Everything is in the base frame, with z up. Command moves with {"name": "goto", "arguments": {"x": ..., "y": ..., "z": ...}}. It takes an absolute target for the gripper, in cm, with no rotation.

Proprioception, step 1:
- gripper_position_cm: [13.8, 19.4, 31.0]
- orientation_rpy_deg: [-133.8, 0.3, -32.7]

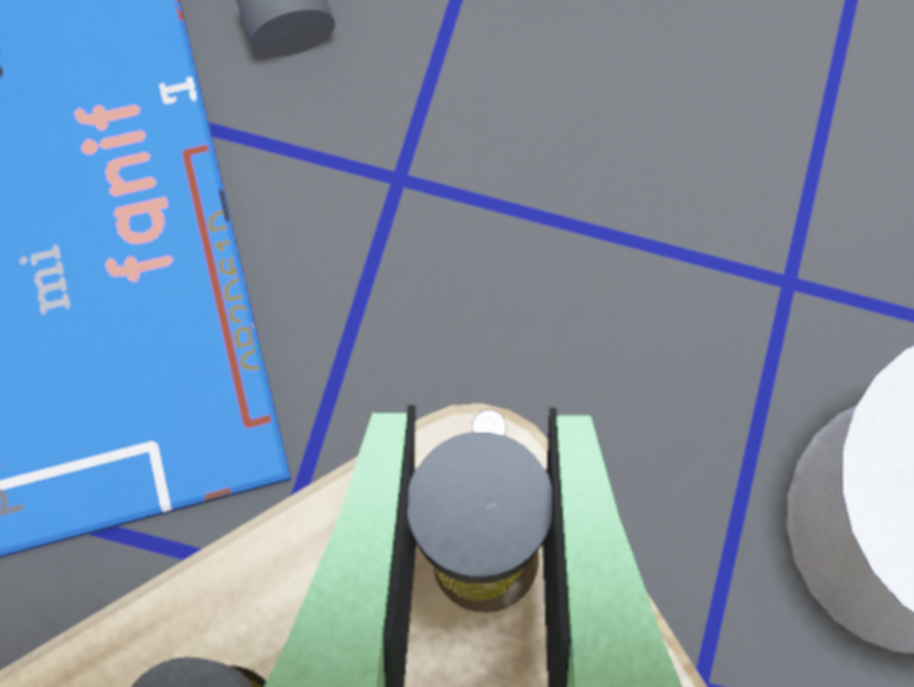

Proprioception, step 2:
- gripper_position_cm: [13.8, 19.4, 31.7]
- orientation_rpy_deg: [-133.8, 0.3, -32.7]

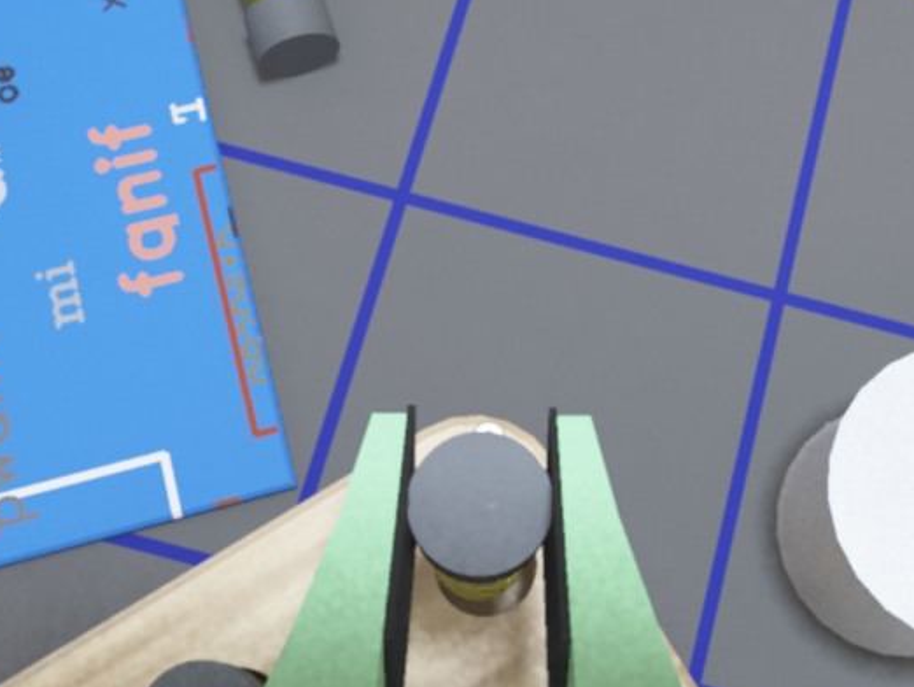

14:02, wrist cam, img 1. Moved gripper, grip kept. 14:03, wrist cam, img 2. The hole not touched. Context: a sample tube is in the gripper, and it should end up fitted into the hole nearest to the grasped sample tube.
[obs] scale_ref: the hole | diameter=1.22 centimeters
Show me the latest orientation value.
[-133.8, 0.3, -32.7]

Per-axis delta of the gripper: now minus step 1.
[0.0, 0.0, 0.7]
